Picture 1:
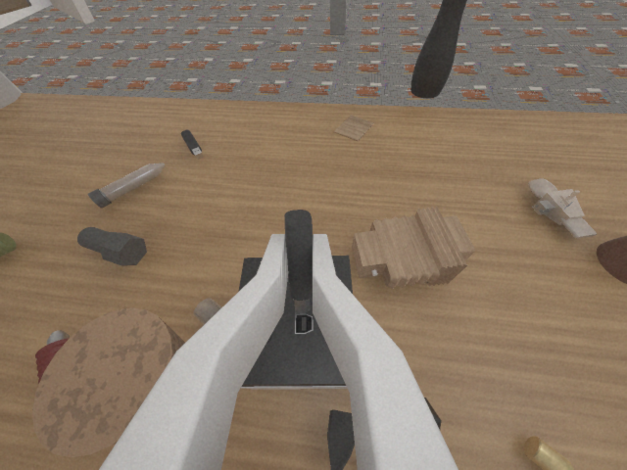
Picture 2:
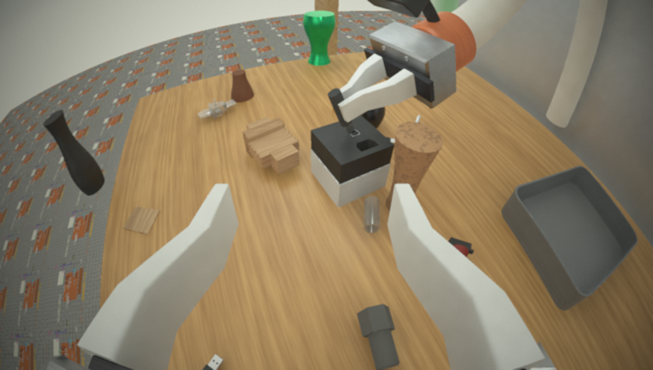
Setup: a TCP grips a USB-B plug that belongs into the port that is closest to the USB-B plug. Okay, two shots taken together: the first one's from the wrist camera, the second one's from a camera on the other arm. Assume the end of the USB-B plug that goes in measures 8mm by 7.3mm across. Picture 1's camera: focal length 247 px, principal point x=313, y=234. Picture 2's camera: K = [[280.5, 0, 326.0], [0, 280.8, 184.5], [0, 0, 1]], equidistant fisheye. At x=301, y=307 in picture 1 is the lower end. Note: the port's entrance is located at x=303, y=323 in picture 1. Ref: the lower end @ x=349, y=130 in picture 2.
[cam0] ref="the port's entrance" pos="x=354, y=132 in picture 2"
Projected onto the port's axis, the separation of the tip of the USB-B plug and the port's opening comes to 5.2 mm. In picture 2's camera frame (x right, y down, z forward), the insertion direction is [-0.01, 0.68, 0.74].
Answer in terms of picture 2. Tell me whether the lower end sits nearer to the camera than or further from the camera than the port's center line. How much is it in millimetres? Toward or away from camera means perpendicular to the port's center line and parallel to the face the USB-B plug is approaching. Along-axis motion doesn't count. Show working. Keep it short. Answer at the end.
Picture 2: lower end at x=349, y=130, port at x=354, y=132
Picture 1: lower end at x=301, y=307, port at x=303, y=323
Let g be the gap along the axis, d the offset away from picture 2's camera, and s the offset to the right in picture 2
s ≈ -4.8 mm
In picture 2 it looks 1.5 mm out along the axis: 0.81 g + 0.59 d + 0.01 s = 1.5
In picture 1 it looks 7.5 mm out along the axis: 0.24 g - 0.79 d - 0.56 s = 7.5
Solving: g = 5.2 mm, d = -4.5 mm
=> Nearer, 4.5 mm
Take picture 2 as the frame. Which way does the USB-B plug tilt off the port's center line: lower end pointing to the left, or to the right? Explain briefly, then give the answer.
Lower end at x=349, y=130
50 mm back along its center line: x=334, y=94
If it were straight, that would be at x=353, y=87
The difference has a component of 17.5 px to the left
At about 1.1 px/mm, that's 17.5 / 1.1 = 15.9 mm
Its tail end leans asin(15.9 / 50) = 19° that way, so its lower end points to the right
=> Right
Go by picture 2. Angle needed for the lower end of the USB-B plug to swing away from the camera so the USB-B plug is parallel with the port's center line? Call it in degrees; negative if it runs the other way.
-11
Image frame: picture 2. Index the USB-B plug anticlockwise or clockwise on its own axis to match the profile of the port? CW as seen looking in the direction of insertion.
Clockwise
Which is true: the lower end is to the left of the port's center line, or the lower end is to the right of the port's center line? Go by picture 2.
Left
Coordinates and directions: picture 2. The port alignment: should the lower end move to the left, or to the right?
Right
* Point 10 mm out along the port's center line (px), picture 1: x=302, y=318
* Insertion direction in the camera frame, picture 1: [0.04, 0.55, 0.84]
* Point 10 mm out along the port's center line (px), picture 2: x=354, y=124
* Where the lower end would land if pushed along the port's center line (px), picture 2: x=349, y=134
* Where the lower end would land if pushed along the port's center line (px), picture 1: x=302, y=310
